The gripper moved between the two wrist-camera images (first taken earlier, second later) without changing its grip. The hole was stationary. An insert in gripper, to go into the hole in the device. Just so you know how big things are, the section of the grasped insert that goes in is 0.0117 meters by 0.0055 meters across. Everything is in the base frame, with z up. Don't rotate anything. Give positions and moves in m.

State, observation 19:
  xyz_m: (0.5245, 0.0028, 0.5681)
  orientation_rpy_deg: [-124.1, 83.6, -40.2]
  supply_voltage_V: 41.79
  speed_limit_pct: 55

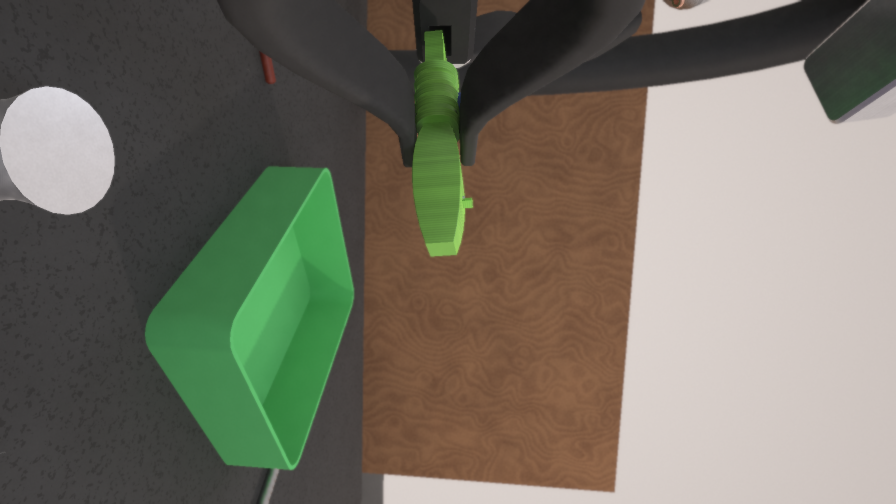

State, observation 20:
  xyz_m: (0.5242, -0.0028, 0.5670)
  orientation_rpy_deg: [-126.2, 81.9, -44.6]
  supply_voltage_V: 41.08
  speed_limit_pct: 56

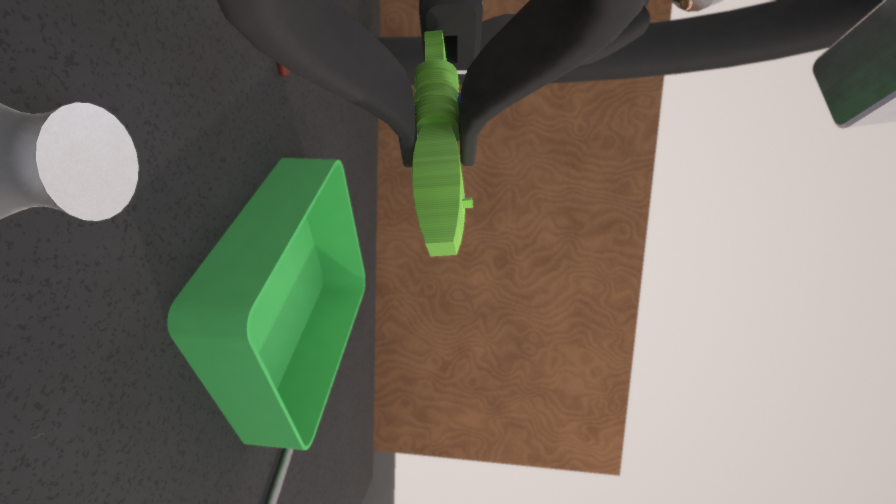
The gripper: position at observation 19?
(0.5245, 0.0028, 0.5681)
